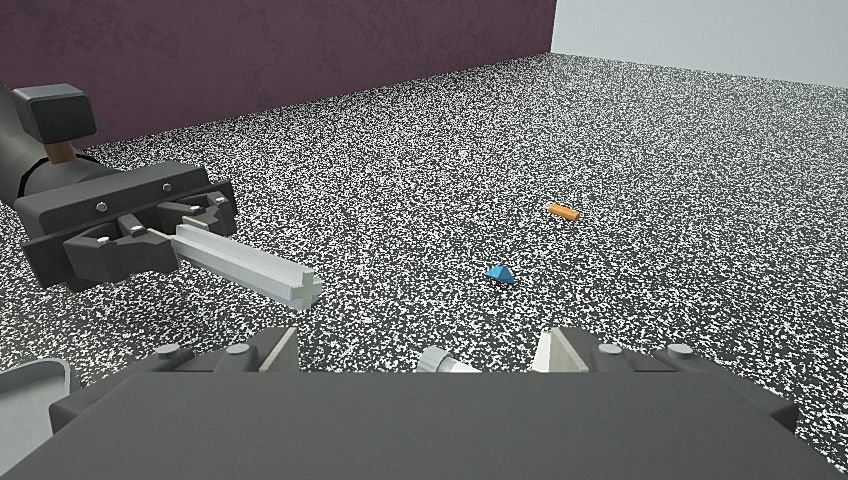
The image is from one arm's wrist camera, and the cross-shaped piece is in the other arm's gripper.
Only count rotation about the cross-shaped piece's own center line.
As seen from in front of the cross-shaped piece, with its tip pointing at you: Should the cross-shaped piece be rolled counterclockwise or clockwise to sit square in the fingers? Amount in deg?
Counterclockwise, 19.0°
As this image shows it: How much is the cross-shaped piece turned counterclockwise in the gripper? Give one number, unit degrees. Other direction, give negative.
-19.0
